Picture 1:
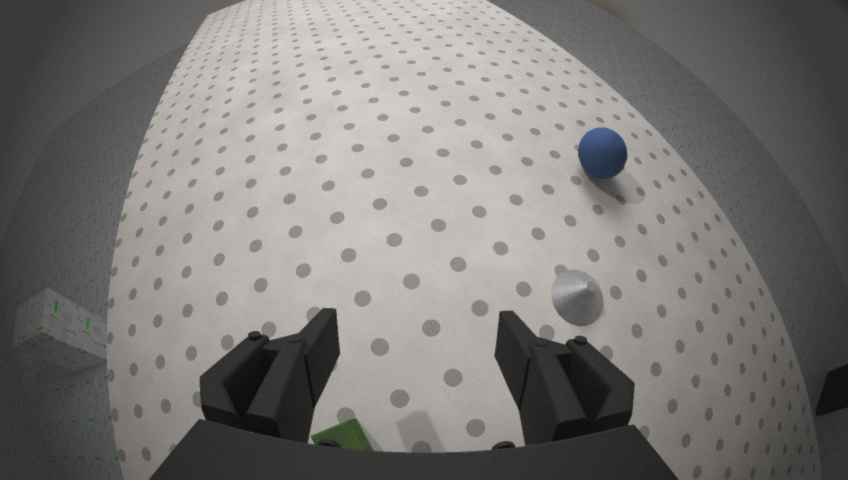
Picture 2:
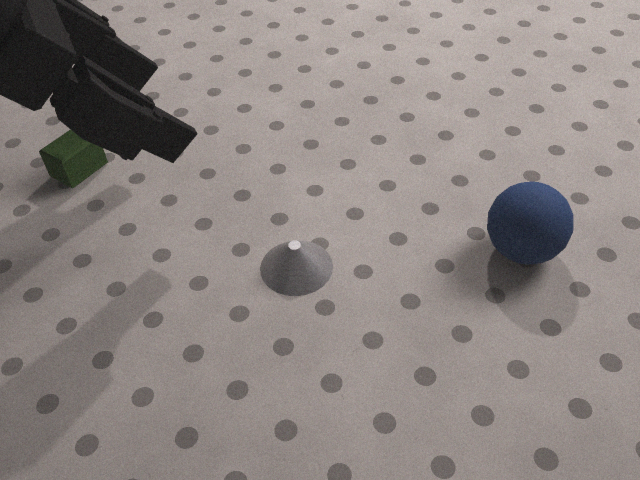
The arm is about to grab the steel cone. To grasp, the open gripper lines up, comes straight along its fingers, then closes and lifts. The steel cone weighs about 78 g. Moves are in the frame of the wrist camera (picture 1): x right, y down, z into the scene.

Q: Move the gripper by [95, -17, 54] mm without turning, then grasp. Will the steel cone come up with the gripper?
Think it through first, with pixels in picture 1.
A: Open fingertips: [519, 278] and [612, 276]
Their height above the table: 15 mm
Way in: clear.
The fingers overlap it by 10 mm from their tips.
They meet a corner or a slope.
That's too steep for friction to hold.
Answer: No
